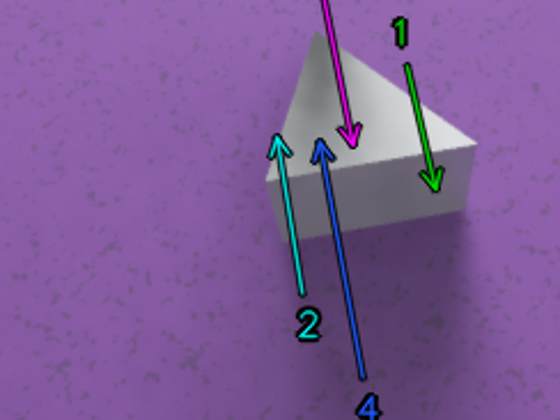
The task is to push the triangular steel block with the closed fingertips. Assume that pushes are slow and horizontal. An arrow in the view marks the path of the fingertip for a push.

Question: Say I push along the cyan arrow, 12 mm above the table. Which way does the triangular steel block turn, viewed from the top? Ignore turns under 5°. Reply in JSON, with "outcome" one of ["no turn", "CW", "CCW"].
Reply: {"outcome": "CW"}
